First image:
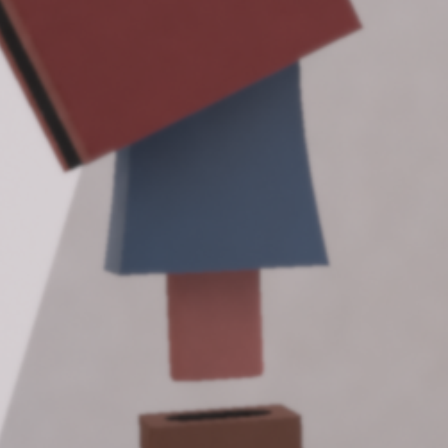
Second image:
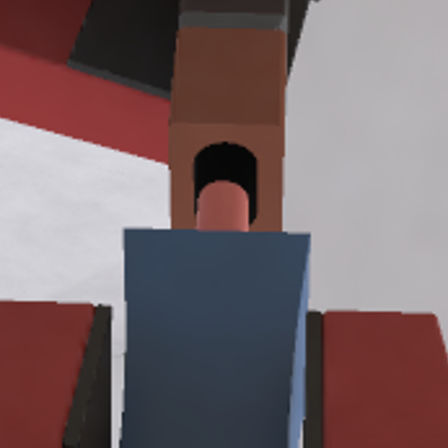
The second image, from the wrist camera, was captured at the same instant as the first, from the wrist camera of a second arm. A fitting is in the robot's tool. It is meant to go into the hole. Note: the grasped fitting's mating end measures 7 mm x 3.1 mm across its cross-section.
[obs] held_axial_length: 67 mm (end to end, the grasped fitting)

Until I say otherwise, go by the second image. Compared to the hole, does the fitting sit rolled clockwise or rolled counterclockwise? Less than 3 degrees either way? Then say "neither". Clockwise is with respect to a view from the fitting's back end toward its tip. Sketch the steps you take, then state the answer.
Across its tip, its midline runs from (198, 219) to (248, 220)
Matched to the hole, that would run from (198, 219) to (248, 220)
So it's rolled about 0°
So: neither
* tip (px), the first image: (217, 377)
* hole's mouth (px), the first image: (218, 415)
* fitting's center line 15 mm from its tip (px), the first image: (209, 172)
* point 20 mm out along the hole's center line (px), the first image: (207, 141)
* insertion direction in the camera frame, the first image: [0.04, 1.00, 0.02]
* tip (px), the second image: (223, 219)
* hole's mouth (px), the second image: (225, 187)
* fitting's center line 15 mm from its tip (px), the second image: (211, 415)
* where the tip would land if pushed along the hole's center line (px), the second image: (225, 187)
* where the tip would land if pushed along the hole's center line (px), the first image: (218, 415)
